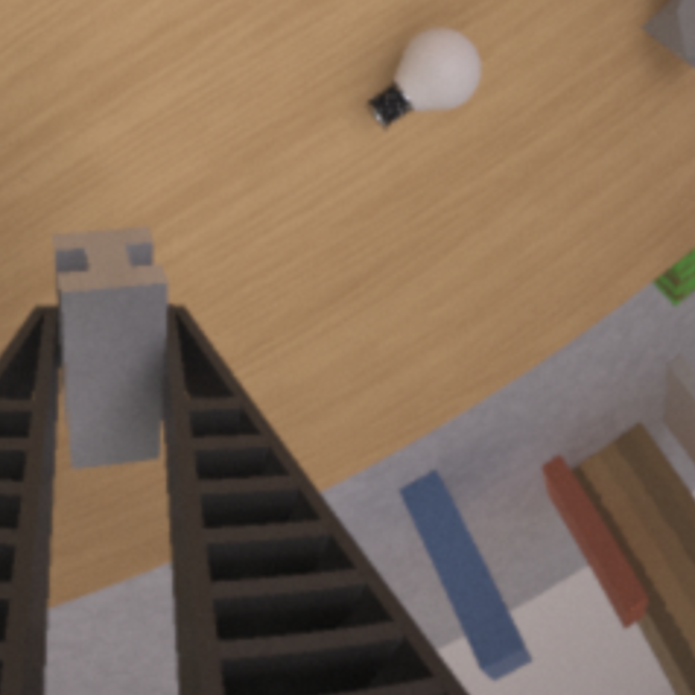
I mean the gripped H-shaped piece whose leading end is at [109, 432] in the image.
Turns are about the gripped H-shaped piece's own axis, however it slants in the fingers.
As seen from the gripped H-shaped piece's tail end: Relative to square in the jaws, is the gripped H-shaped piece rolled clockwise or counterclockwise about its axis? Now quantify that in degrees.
Counterclockwise, 7.9 degrees
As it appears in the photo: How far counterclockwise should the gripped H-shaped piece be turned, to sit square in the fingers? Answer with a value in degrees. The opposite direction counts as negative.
-7.9
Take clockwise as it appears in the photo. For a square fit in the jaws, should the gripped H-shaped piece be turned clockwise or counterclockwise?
Clockwise
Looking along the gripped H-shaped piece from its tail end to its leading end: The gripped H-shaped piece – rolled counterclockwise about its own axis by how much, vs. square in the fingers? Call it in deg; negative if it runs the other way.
7.9
